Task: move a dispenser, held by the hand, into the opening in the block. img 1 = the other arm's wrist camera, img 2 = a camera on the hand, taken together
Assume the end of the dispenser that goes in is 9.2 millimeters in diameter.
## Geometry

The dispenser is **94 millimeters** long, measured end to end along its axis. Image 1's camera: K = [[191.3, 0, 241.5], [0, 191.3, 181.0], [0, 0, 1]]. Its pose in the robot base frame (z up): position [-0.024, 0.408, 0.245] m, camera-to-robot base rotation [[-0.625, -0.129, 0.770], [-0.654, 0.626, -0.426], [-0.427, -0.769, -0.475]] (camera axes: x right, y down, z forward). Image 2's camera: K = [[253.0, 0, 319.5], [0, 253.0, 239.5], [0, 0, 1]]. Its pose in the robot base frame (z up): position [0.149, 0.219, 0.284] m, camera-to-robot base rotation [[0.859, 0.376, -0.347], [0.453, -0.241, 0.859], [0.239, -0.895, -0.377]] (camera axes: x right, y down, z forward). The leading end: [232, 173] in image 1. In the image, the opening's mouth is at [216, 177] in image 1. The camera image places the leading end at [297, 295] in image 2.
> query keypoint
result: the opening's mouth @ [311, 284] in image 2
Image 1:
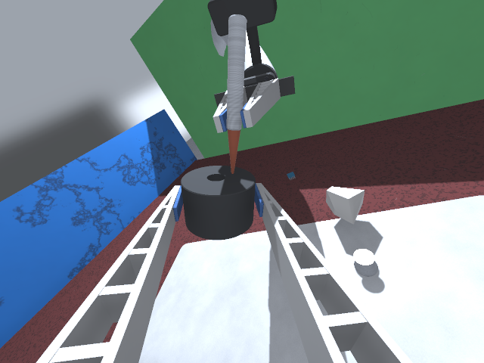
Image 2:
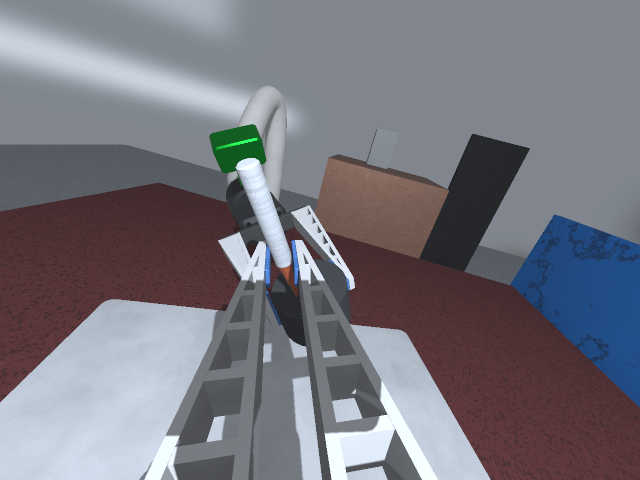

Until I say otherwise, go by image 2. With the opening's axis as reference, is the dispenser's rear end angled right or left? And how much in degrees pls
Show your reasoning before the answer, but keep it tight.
Leading end at [297, 295]
50 mm back along its center line: [275, 239]
If it were straight, that would be at [277, 236]
The difference has a component of 2.3 px left
At about 1.87 px/mm, that's 2.3 / 1.87 = 1.2 mm
Its rear end leans asin(1.2 / 50) = 1° that way, so its leading end points right
Answer: Left, 1°
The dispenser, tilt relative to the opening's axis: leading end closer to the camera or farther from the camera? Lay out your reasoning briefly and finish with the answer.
Leading end at [297, 295]
50 mm back along its center line: [275, 239]
If it were straight, that would be at [277, 236]
The difference has a component of 2.4 px closer to the camera
At about 1.05 px/mm, that's 2.4 / 1.05 = 2.3 mm
Its rear end leans asin(2.3 / 50) = 3° that way, so its leading end points farther from the camera
Answer: Farther
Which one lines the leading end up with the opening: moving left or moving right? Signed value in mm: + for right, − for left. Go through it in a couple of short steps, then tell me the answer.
Leading end at [297, 295], opening at [311, 284]
Gap along the axis ≈ 1.1 mm
Pushed straight in, it lands at [297, 296]
Its miss has a component of 16.6 px left
Scale that way ≈ 1.48 px/mm
Offset = 16.6 / 1.48 = 11.2 mm
Answer: 11.2
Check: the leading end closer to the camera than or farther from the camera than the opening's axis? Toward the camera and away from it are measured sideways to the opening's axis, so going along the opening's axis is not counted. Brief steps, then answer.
Image 2: leading end at [297, 295], opening at [311, 284]
Image 1: leading end at [232, 173], opening at [216, 177]
Let g be the gap along the axis, d the offset away from image 2's camera, and s the offset to the right in image 2
s ≈ -11.2 mm
In image 2 it looks -4.3 mm out along the axis: 0.69 g + 0.73 d + 0.03 s = -4.3
In image 1 it looks 2.6 mm out along the axis: 0.92 g - 0.39 d + 0.08 s = 2.6
Solving: g = 1.1 mm, d = -6.4 mm
Answer: Closer
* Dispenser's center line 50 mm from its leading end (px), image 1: [234, 101]
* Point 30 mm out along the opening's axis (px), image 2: [302, 252]
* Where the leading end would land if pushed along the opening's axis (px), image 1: [232, 174]
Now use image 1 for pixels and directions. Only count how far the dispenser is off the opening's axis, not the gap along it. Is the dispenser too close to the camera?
No.
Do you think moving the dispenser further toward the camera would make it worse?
No
